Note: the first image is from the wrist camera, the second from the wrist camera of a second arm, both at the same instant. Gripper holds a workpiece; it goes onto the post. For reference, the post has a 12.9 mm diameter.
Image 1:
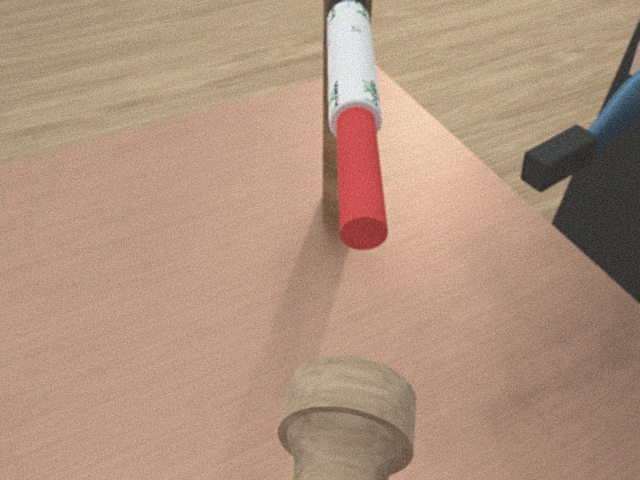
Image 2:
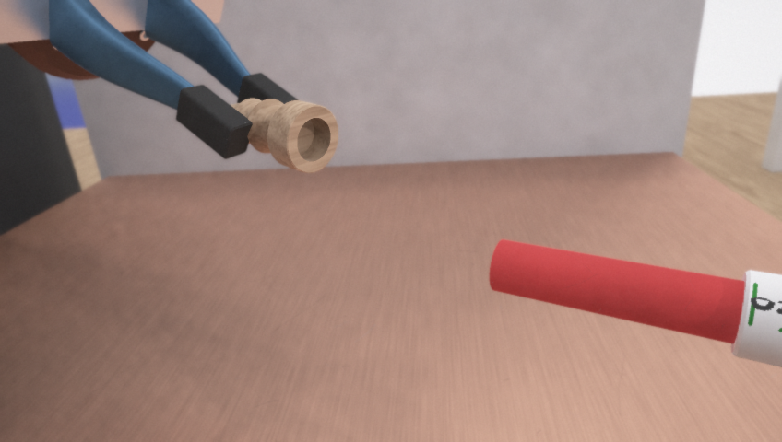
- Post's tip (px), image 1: (364, 234)
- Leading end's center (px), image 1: (352, 393)
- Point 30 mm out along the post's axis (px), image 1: (371, 328)
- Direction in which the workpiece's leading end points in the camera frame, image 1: [0.17, -0.66, 0.73]
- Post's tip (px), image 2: (498, 265)
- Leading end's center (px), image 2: (314, 139)
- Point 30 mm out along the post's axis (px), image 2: (395, 244)
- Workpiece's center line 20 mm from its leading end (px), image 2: (272, 127)
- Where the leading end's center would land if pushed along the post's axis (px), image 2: (510, 157)
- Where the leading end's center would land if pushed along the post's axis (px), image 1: (342, 158)
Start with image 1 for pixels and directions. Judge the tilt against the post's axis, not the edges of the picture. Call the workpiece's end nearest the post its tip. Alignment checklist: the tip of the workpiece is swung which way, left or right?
right
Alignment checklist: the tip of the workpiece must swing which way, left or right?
left
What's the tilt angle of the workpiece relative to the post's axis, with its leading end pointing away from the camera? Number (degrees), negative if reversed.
6
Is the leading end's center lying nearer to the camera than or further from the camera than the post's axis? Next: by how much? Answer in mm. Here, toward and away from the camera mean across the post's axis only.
26.3 mm nearer
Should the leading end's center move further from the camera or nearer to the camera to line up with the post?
Further
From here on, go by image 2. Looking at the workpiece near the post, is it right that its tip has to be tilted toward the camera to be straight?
No
